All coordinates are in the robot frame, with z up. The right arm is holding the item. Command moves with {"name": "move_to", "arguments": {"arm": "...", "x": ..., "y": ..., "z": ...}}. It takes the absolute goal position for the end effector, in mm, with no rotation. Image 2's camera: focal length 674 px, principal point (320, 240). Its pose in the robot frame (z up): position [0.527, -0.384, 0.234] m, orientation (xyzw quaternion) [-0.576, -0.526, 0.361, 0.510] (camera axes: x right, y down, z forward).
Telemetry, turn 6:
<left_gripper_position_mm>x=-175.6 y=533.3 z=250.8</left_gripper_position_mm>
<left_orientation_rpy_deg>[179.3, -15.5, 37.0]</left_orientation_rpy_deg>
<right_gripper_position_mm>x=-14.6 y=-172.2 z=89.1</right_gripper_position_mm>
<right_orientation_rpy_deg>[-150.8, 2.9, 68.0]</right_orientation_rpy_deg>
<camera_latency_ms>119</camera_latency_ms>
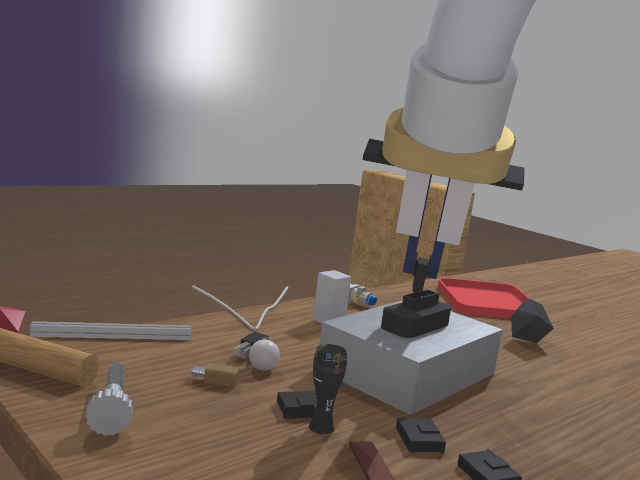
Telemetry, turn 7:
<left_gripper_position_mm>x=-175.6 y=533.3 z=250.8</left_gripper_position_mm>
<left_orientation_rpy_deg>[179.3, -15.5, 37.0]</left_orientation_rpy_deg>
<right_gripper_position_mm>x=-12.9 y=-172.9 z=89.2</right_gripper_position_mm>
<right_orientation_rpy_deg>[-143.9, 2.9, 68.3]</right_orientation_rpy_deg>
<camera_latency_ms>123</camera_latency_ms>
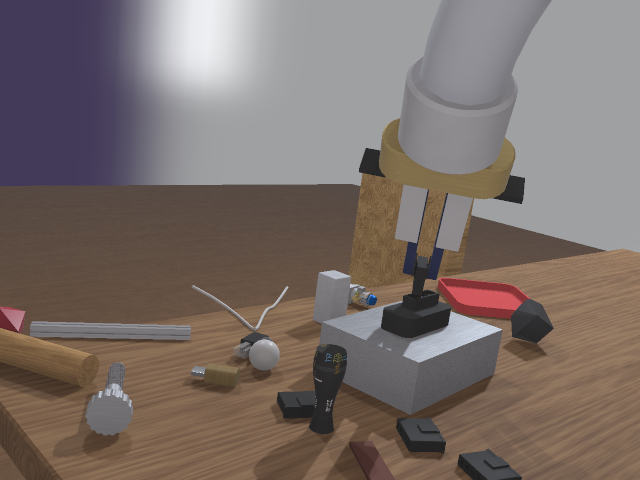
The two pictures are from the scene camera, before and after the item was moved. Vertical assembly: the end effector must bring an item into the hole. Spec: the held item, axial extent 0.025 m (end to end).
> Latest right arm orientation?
[-143.9, 2.9, 68.3]
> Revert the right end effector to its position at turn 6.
{"name": "move_to", "arguments": {"arm": "right", "x": -14.6, "y": -172.2, "z": 89.1}}
